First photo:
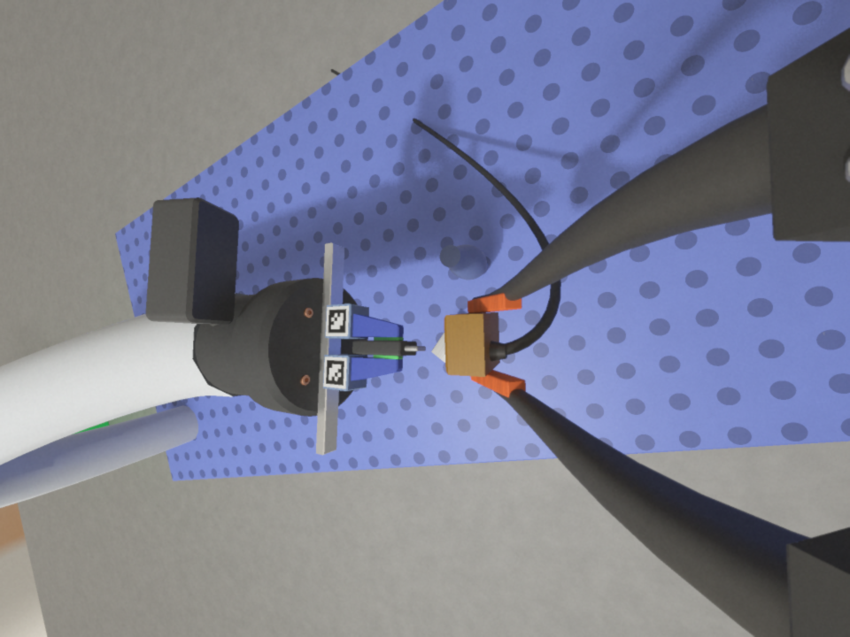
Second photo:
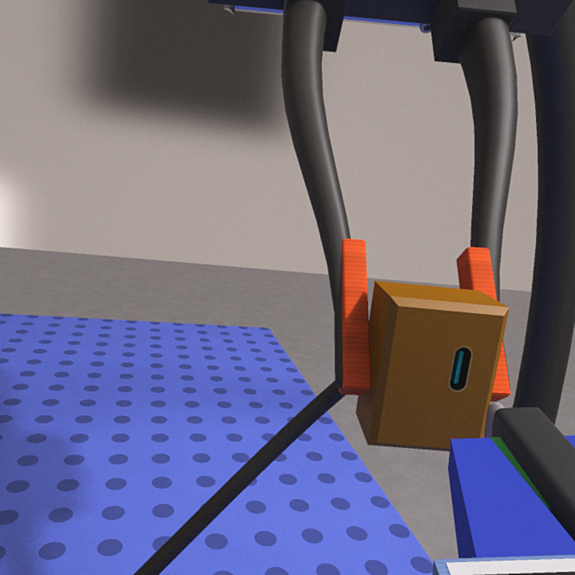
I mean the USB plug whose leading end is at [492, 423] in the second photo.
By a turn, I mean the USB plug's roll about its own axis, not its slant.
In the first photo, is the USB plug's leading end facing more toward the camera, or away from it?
toward
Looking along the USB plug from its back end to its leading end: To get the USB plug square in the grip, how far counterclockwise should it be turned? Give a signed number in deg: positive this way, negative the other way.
0.0
